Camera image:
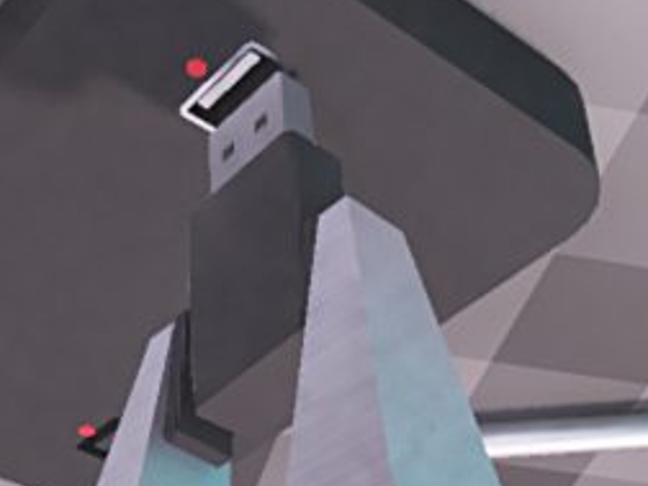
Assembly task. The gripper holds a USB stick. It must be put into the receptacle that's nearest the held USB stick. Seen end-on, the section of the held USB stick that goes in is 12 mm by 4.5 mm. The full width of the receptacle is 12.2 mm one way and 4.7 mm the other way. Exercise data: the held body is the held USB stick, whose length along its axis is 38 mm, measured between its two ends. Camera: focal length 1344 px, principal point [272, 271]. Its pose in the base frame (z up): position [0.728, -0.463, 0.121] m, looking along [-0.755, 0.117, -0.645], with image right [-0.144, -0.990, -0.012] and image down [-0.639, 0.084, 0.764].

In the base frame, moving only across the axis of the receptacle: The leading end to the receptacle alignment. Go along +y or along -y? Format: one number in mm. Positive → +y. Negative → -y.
2.4
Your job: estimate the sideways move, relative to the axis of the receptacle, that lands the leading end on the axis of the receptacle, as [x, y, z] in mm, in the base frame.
[1.9, 2.4, 0.0]
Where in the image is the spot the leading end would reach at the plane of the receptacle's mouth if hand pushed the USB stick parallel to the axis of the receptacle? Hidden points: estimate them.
[258, 100]
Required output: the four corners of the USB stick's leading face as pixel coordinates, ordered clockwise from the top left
[207, 134], [278, 68], [309, 89], [238, 153]
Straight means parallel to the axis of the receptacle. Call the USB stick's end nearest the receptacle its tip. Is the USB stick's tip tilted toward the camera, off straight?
No.
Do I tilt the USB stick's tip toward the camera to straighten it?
Yes.
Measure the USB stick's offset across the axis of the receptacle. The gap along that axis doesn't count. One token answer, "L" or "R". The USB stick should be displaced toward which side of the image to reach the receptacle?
L
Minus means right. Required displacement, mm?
2.7 mm
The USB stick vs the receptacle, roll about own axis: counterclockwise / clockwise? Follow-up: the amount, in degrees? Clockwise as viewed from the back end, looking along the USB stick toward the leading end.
Clockwise, 3°
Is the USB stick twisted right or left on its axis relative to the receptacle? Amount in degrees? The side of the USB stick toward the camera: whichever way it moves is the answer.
Right, 3°
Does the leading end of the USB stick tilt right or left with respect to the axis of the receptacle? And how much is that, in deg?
Left, 4°
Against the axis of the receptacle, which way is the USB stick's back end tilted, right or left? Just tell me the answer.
Right
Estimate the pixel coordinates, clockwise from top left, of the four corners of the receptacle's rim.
[184, 110], [251, 45], [285, 67], [218, 130]
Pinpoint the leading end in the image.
[258, 112]
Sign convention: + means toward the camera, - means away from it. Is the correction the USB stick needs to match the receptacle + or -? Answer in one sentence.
The correction is +.
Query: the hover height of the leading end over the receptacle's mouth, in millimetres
2.0 mm
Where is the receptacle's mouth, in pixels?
[234, 89]
